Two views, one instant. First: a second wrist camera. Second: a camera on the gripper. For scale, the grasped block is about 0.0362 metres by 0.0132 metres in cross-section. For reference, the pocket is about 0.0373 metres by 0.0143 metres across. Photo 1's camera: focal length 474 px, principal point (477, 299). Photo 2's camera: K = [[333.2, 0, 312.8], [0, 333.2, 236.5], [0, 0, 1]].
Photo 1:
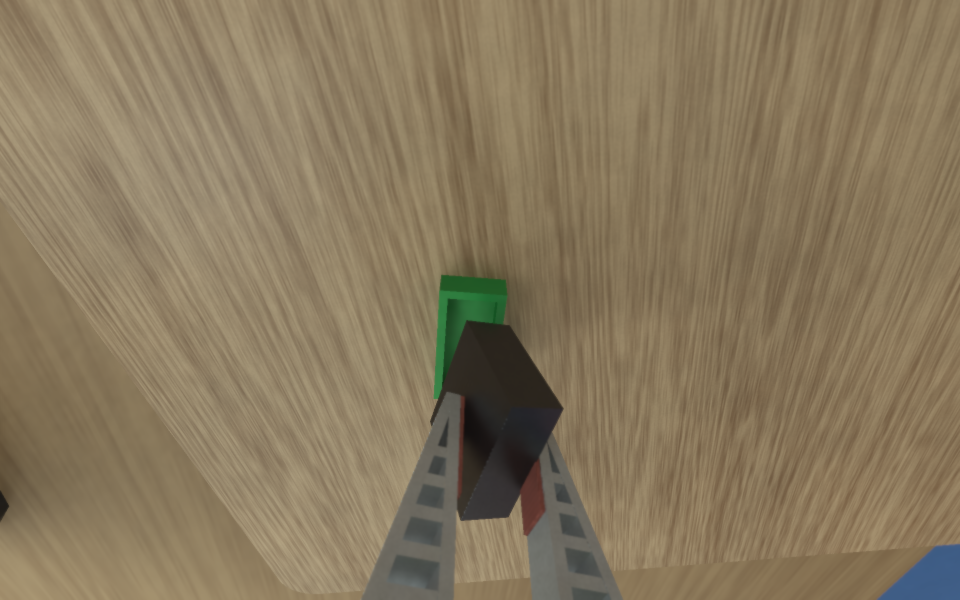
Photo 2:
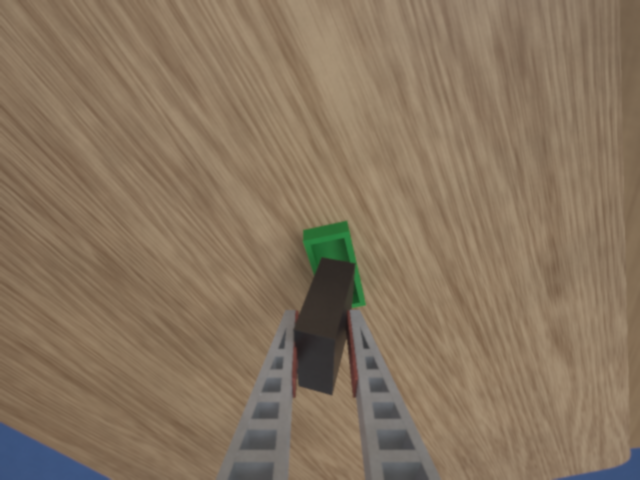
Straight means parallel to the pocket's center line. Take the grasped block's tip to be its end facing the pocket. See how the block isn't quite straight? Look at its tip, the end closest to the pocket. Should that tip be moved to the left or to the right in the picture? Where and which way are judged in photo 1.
Right

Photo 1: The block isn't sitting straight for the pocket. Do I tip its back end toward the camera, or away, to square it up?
Away

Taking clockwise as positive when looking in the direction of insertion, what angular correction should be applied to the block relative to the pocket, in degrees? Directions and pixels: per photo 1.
-14°
